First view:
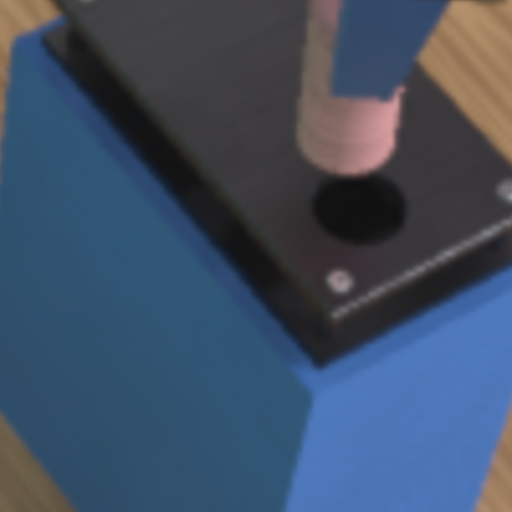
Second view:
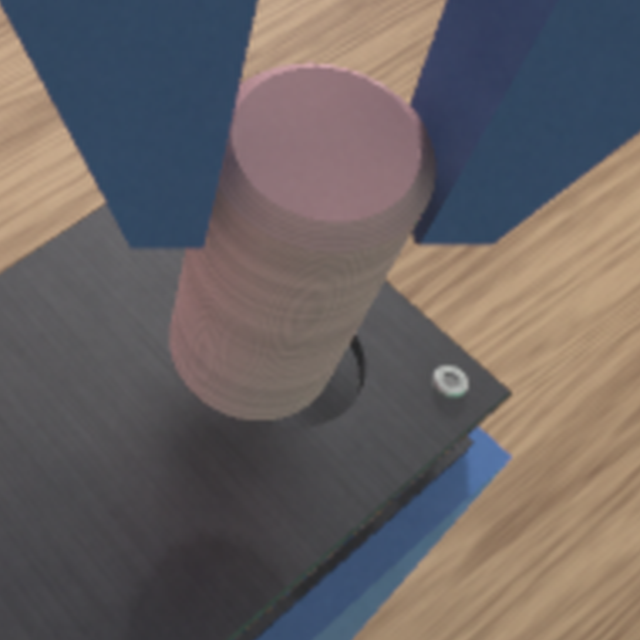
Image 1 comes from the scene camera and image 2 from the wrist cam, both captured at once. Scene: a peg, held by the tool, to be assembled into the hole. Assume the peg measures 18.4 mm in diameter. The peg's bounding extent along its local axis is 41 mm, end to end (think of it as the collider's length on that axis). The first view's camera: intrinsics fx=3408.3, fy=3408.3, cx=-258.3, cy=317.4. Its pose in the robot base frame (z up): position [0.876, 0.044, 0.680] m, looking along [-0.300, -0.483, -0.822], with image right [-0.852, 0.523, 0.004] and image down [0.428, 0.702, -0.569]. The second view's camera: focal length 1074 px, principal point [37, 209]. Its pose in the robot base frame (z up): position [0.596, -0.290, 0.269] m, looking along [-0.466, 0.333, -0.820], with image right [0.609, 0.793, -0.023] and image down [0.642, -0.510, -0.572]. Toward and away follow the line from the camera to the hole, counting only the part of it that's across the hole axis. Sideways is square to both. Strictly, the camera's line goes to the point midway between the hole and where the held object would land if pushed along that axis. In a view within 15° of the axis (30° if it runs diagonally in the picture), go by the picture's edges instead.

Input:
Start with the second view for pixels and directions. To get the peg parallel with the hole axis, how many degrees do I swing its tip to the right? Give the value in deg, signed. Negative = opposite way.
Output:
2

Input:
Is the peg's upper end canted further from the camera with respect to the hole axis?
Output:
No

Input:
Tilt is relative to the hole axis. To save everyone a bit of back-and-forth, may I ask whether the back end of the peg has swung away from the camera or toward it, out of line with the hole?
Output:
Toward

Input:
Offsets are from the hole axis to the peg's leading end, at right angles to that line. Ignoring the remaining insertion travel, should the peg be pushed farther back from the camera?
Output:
Yes.

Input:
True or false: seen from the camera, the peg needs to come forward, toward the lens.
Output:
False

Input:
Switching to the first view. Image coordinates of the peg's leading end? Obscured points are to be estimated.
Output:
[344, 141]

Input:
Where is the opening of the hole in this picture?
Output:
[359, 206]

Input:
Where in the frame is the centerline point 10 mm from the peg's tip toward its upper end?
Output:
[348, 109]

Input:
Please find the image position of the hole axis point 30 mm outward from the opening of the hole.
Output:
[383, 111]

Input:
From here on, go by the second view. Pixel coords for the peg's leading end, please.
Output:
[249, 347]

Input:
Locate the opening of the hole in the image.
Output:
[288, 357]

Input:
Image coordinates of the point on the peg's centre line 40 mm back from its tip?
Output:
[321, 151]

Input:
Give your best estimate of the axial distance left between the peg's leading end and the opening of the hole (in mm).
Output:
11.2 mm

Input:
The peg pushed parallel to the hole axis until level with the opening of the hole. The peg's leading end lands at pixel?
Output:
[236, 390]

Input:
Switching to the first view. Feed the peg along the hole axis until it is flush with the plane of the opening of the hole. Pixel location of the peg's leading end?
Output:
[336, 176]
